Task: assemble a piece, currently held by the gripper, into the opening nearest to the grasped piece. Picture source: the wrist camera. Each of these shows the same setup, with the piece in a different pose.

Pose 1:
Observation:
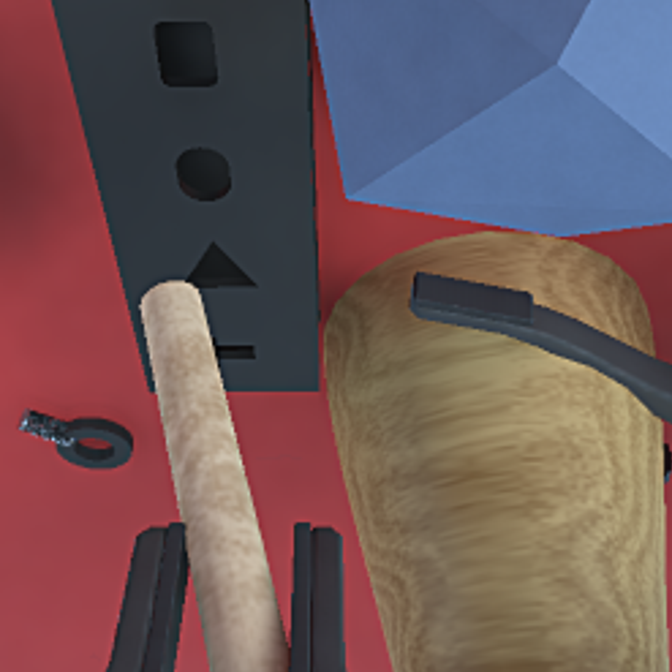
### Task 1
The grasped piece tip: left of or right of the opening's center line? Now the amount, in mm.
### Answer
2.0 mm left

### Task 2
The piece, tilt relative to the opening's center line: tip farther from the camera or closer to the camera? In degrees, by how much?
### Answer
4.7 degrees farther
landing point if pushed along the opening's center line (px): (191, 172)

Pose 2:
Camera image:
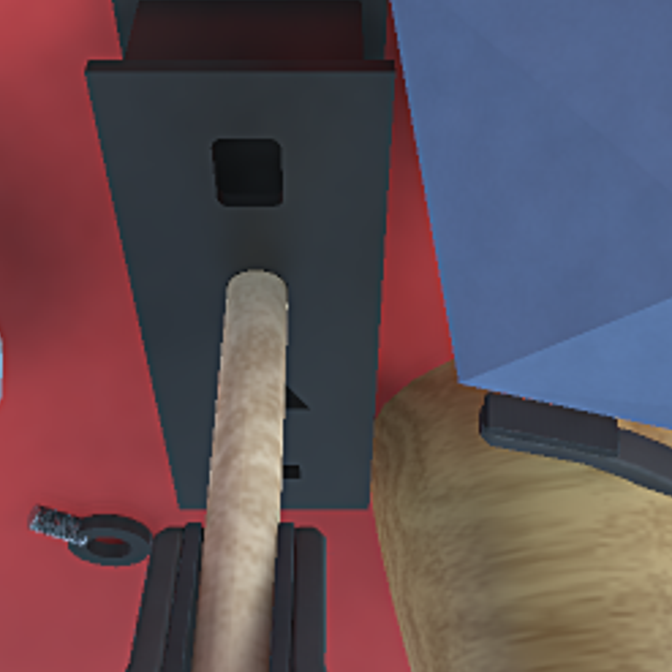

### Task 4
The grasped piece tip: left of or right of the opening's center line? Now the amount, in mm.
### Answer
0.0 mm

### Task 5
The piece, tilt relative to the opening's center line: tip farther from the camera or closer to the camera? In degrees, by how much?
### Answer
0.0 degrees
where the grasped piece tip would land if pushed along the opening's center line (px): (257, 297)

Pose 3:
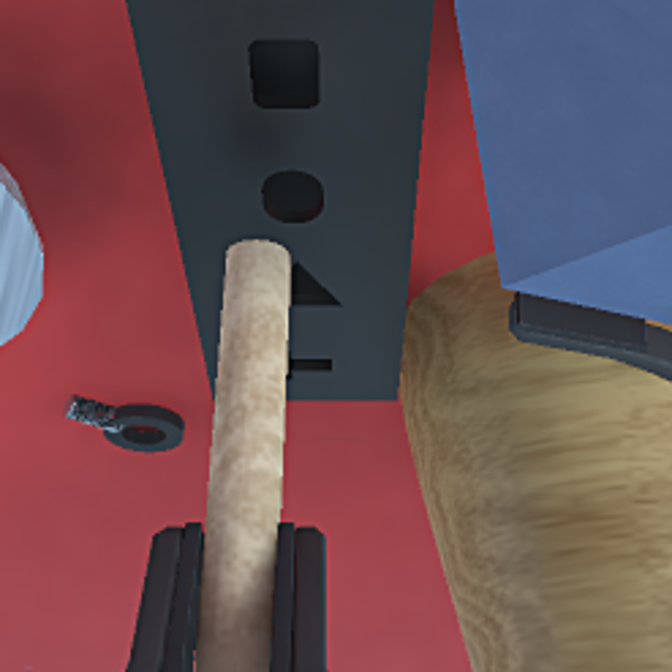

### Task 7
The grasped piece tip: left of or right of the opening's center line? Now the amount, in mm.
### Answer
4.3 mm left

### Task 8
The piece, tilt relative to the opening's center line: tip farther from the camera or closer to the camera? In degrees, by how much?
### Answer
7.2 degrees closer
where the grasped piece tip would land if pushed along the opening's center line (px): (263, 195)

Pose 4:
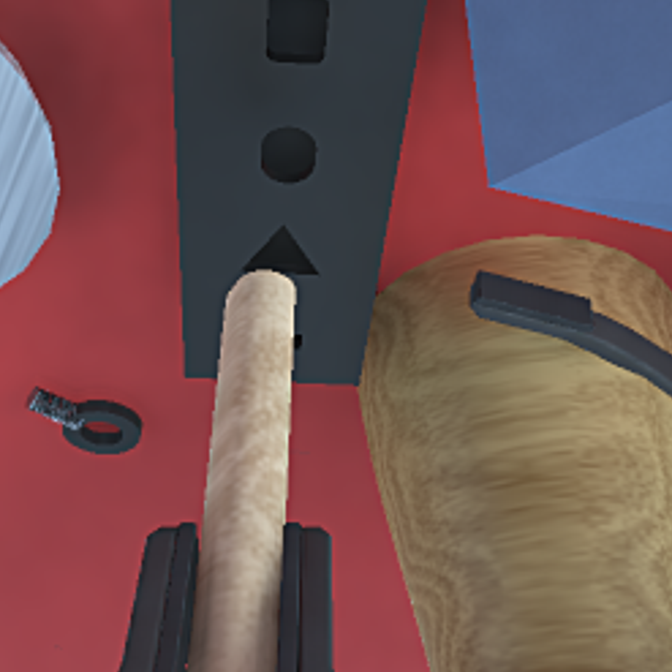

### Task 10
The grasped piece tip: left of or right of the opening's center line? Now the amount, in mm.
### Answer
3.1 mm left

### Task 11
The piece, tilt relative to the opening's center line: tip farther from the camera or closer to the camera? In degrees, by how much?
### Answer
0.5 degrees closer
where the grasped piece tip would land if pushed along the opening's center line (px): (268, 172)

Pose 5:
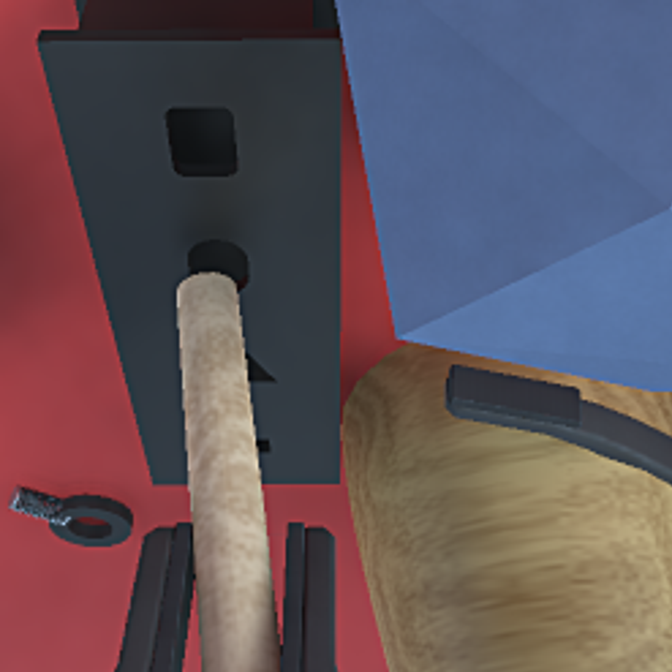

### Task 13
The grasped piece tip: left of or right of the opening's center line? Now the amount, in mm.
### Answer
1.1 mm left
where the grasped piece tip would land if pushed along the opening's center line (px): (210, 274)

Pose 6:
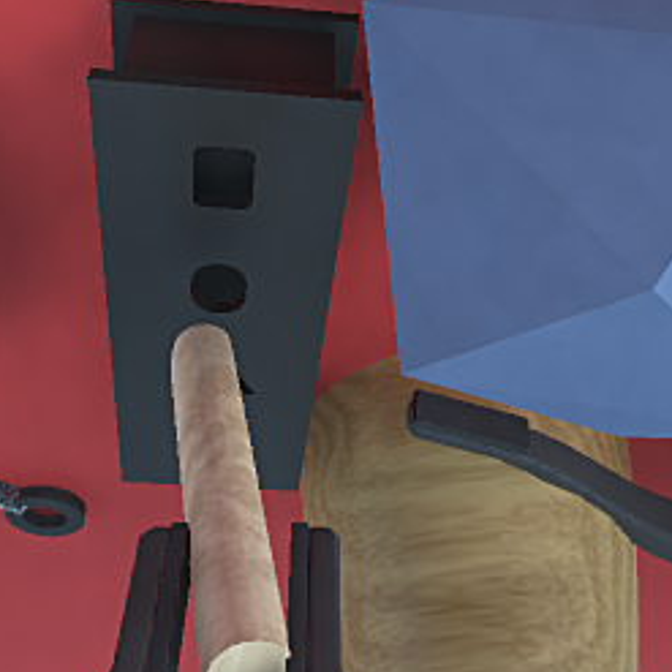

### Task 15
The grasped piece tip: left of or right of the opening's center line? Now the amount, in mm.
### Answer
1.6 mm left

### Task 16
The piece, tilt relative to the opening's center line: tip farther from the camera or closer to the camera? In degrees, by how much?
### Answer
18.7 degrees farther
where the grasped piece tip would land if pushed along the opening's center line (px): (208, 291)
